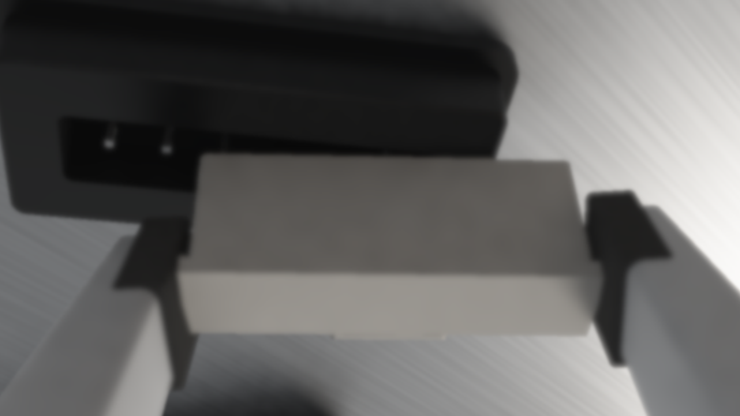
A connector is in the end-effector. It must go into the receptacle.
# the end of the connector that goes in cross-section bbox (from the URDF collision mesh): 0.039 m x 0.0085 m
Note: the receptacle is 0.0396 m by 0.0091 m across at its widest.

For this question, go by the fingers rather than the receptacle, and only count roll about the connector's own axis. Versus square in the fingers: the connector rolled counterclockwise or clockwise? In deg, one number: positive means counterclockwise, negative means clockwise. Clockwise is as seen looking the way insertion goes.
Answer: -6

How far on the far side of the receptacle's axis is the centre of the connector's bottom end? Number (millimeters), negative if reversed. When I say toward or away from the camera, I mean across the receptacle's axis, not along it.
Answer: +1.8

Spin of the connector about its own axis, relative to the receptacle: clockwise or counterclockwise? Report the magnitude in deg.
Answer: counterclockwise, 6°

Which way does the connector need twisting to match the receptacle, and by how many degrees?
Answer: Clockwise, 6°

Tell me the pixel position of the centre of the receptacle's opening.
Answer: (250, 167)

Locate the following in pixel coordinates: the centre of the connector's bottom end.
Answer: (385, 185)

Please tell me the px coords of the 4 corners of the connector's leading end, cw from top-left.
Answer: (200, 152), (571, 158), (555, 215), (206, 210)

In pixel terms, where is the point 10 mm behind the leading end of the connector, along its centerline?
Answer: (388, 252)

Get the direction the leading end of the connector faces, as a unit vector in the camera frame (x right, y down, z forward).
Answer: [-0.02, -0.78, 0.63]

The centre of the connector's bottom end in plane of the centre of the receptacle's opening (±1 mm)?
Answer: yes

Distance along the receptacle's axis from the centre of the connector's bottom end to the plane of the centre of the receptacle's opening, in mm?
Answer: 0.5 mm

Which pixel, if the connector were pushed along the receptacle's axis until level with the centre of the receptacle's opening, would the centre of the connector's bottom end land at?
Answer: (384, 181)

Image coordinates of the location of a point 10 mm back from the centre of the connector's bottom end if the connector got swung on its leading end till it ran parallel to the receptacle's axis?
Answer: (388, 252)
